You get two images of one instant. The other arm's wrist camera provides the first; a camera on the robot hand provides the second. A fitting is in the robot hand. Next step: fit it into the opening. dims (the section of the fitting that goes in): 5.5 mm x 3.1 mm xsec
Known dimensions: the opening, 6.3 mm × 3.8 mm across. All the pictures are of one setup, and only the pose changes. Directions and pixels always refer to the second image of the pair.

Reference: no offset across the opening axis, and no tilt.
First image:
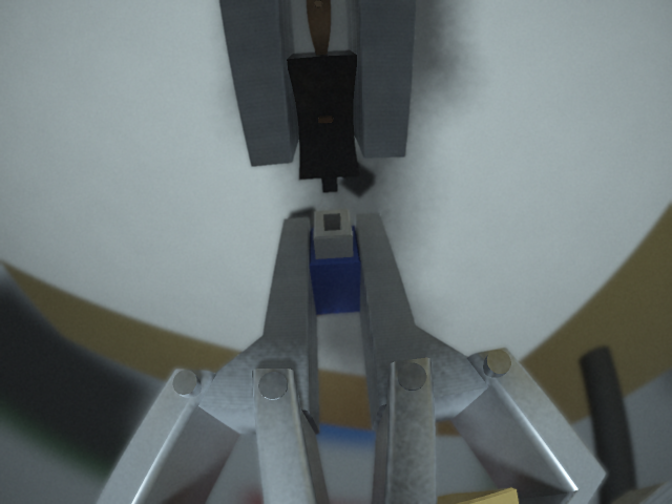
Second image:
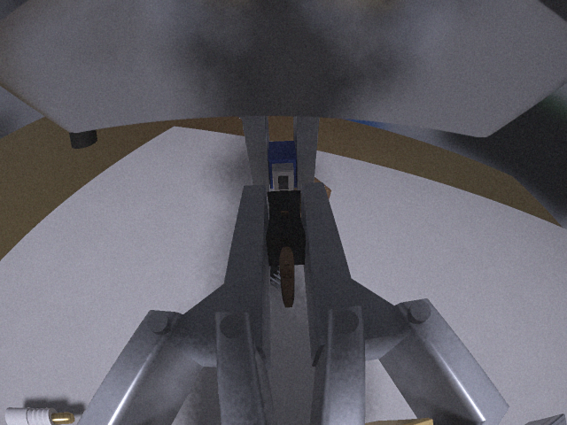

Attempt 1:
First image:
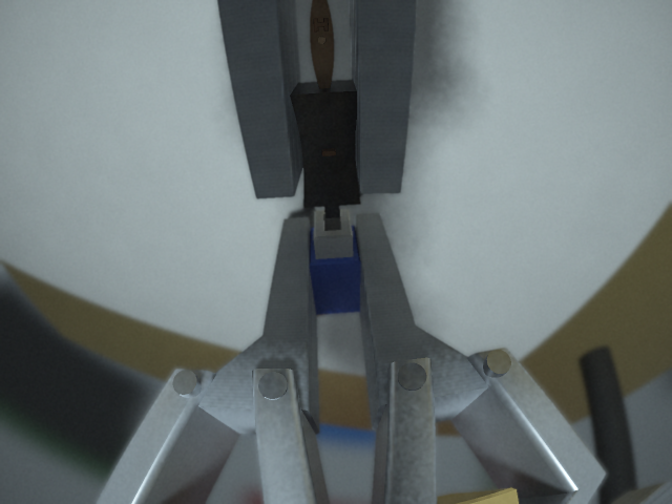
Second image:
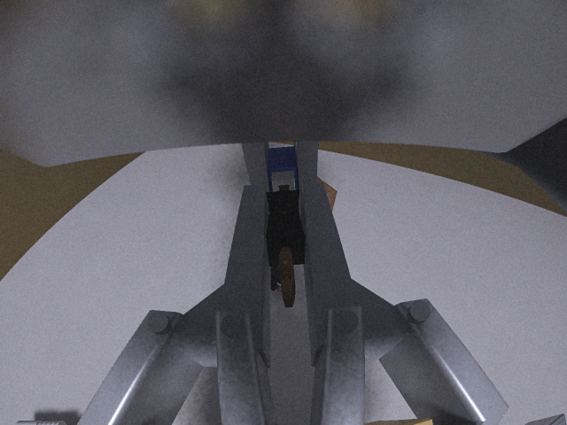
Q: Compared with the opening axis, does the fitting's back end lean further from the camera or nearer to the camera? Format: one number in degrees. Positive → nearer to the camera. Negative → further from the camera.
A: 0
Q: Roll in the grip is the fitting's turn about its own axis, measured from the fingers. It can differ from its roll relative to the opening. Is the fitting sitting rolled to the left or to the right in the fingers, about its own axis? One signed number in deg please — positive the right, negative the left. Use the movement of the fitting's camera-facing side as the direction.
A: -3
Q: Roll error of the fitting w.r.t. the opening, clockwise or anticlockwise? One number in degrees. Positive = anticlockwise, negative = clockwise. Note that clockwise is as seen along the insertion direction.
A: 0
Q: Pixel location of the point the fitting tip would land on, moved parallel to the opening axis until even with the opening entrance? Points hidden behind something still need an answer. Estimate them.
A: (283, 191)
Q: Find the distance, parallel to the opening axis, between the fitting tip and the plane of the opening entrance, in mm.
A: 3.0 mm

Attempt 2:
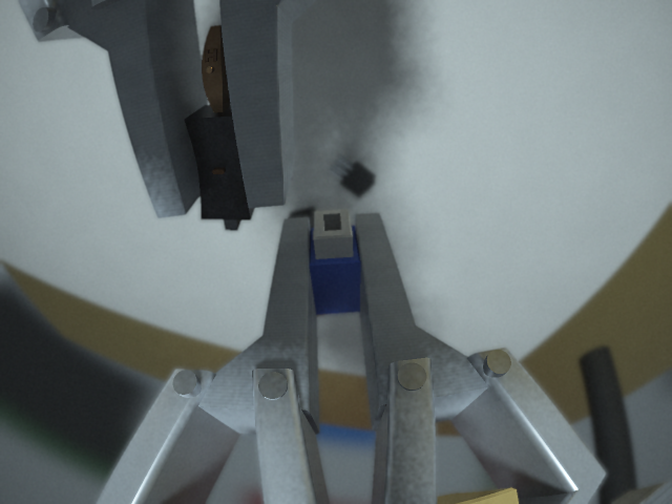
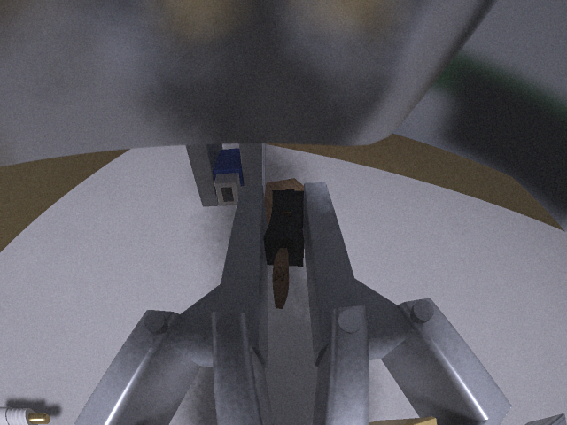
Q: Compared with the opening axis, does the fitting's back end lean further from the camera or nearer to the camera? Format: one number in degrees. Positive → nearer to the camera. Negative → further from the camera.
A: -3
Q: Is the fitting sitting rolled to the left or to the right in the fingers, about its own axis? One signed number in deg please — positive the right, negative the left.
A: 0
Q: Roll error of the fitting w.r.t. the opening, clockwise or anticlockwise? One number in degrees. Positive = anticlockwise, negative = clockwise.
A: 0
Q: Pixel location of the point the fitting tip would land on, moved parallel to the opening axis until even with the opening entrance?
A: (290, 194)
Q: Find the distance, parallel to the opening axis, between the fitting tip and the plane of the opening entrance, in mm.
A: 0.4 mm

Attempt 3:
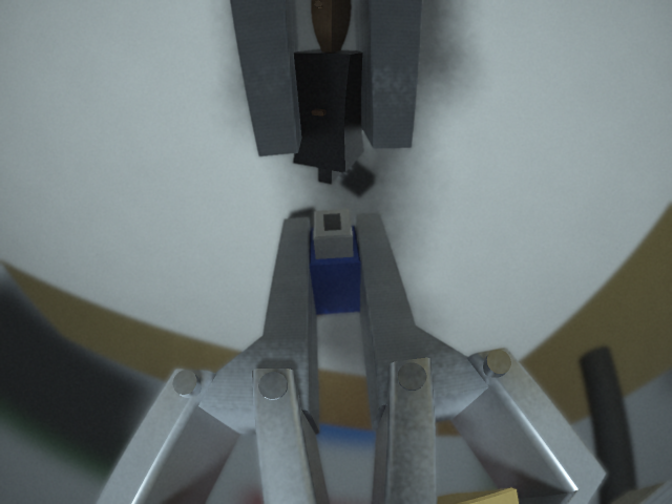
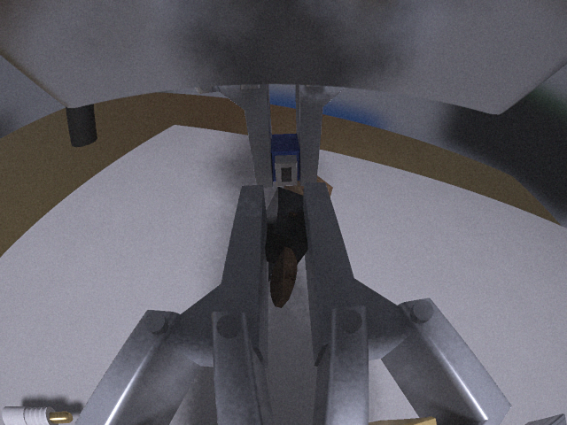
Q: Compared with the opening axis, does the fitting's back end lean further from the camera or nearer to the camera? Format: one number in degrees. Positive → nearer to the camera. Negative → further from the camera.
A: 0
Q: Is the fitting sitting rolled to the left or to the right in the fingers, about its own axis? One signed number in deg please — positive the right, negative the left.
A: 24
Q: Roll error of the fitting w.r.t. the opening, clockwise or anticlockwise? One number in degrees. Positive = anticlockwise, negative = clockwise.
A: -24
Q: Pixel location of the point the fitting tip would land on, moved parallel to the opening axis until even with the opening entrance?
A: (286, 182)
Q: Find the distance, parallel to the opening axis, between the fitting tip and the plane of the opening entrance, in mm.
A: 8.9 mm
